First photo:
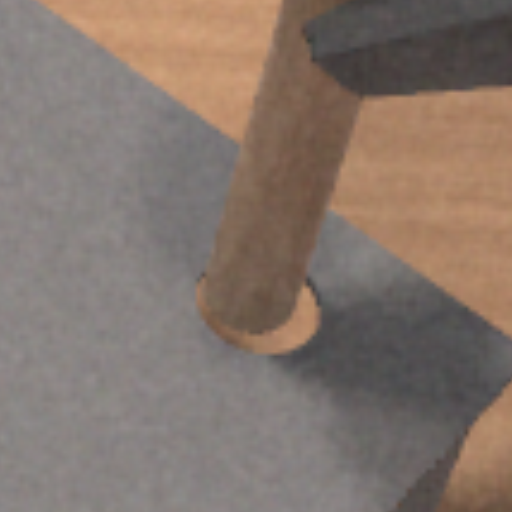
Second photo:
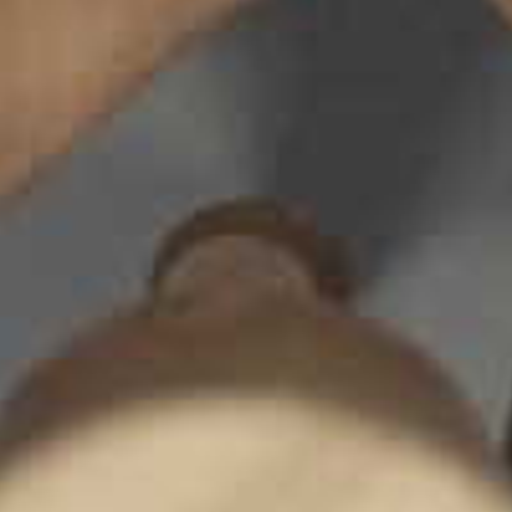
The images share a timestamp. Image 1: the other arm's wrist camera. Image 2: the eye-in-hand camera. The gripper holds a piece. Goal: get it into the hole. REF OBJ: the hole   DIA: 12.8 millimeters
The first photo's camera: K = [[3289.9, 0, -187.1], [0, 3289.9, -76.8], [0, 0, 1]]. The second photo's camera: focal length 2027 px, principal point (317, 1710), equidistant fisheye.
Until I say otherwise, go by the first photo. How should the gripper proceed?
Move the piece 1.1 mm to the right. Then slide it straight in.
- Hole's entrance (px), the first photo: (258, 300)
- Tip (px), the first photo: (249, 293)
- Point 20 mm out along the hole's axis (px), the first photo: (294, 184)
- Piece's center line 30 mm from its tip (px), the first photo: (303, 115)
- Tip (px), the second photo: (238, 305)
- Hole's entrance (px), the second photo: (250, 292)
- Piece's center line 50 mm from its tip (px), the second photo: (236, 484)
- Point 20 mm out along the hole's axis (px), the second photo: (251, 343)
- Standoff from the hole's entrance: 0.2 mm
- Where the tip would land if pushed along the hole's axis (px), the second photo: (238, 305)
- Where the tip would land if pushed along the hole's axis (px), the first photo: (249, 294)
